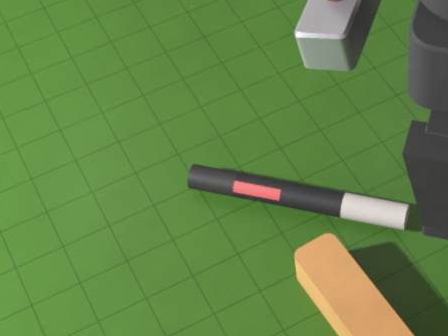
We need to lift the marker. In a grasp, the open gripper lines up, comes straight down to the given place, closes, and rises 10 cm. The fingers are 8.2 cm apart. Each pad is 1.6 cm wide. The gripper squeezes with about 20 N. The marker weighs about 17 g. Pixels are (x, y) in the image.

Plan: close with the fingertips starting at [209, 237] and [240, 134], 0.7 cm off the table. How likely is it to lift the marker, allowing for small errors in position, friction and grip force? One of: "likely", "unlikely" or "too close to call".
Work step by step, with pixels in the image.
Way in: clear.
The fingers overlap it by 0.9 cm from their tips.
Width at the pads: 1.7 cm
Once gripped, the pads press on it head-on.
Weight: about 17 g
Center of mass: [297, 196], 4.8 cm horizontally from the middle of where it's gripped
The pads can hold that.
Answer: likely
